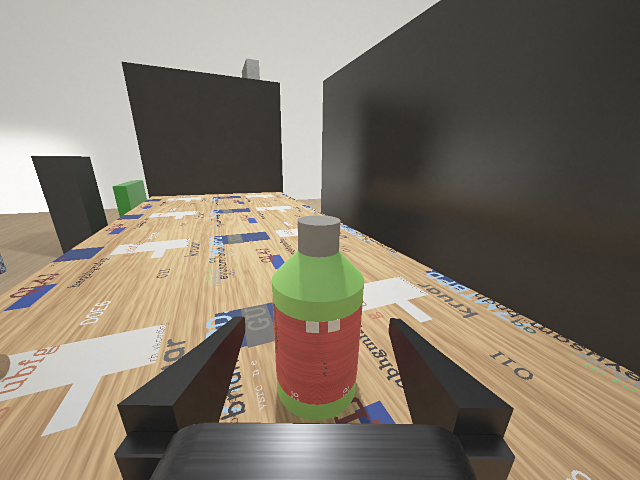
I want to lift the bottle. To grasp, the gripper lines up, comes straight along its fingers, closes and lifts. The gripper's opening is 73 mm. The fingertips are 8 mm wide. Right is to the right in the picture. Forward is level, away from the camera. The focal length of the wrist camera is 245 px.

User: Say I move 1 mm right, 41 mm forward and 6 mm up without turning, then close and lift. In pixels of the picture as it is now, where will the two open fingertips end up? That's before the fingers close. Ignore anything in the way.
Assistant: [263, 276] and [374, 277]

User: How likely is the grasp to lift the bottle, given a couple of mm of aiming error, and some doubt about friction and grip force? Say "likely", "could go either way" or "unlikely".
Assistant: unlikely

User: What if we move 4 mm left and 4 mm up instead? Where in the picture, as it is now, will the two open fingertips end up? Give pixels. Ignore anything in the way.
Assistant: [236, 316] and [382, 317]

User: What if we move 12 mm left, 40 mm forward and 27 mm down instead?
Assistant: [248, 318] and [353, 319]

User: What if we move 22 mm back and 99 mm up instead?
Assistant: [197, 87] and [443, 91]
